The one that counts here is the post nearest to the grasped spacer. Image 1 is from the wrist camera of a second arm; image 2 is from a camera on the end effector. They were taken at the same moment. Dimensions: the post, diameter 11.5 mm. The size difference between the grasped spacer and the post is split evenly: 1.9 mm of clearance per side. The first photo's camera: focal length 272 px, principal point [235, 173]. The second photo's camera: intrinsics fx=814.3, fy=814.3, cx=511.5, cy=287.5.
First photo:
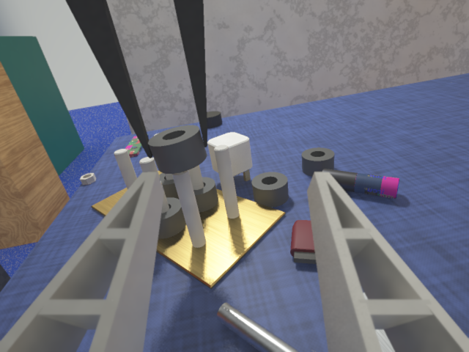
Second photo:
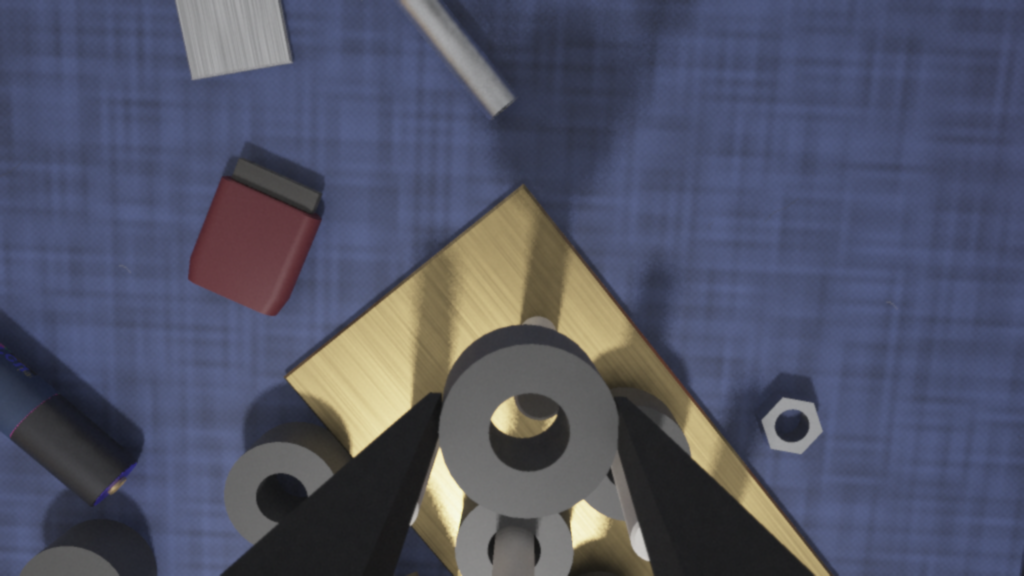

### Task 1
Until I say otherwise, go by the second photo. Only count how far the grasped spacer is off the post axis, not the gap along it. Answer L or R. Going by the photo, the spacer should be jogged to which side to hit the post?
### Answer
R
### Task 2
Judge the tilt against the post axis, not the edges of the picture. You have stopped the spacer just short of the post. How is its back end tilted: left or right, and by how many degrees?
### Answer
Right, 4°
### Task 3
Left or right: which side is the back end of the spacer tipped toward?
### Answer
Right
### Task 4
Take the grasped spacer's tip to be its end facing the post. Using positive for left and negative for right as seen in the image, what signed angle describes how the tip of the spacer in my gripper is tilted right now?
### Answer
4°
